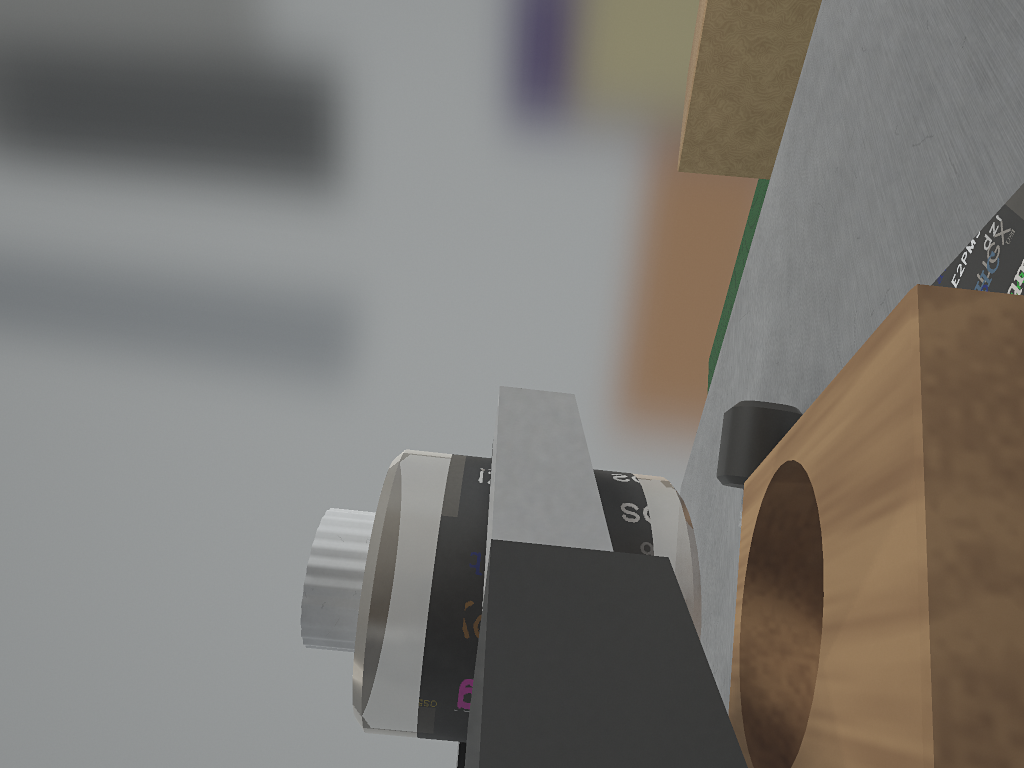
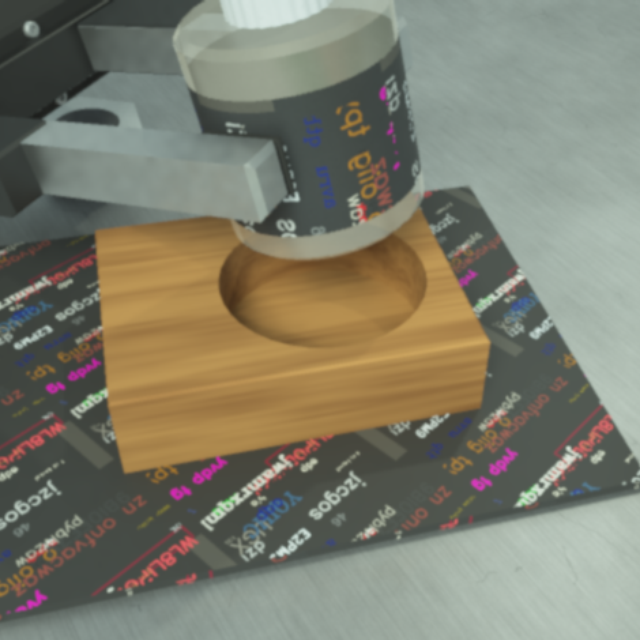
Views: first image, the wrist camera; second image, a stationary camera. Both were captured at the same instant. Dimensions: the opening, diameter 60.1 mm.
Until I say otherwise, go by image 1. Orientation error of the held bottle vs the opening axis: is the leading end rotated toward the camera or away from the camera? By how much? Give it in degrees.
11.0 degrees away

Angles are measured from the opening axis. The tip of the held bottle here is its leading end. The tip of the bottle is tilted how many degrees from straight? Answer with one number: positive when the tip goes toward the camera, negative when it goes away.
-11.0°
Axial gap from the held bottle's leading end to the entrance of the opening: 21.4 mm
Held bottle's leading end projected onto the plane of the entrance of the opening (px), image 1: (769, 630)

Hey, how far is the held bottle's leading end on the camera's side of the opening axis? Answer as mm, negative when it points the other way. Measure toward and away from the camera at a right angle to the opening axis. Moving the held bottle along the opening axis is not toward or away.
-2.4
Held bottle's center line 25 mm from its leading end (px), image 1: (538, 597)
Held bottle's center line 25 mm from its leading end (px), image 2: (309, 126)
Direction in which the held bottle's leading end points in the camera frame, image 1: [0.99, 0.11, 0.04]

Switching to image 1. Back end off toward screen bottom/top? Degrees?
Toward screen bottom, 4.9°

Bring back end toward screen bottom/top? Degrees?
Toward screen top, 4.9°
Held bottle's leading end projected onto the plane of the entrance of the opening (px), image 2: (329, 268)
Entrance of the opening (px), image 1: (773, 611)
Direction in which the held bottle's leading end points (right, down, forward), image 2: [0.17, 0.77, 0.62]
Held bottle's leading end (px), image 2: (329, 207)

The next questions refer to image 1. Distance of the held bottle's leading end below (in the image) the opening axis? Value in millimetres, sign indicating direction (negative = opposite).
3.8

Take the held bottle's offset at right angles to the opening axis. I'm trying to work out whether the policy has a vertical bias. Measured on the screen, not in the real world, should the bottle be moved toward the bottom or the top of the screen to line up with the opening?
Top
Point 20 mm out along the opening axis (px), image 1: (670, 591)
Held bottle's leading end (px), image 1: (659, 609)
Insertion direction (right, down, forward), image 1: [0.98, 0.14, -0.17]
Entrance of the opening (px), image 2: (323, 277)
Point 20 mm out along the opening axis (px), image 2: (322, 220)

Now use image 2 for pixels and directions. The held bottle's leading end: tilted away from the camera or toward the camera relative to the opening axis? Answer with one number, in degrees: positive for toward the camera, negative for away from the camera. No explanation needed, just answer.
3.8

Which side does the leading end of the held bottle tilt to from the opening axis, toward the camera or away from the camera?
Toward

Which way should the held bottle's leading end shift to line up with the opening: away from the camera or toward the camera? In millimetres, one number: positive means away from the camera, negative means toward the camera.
-4.0
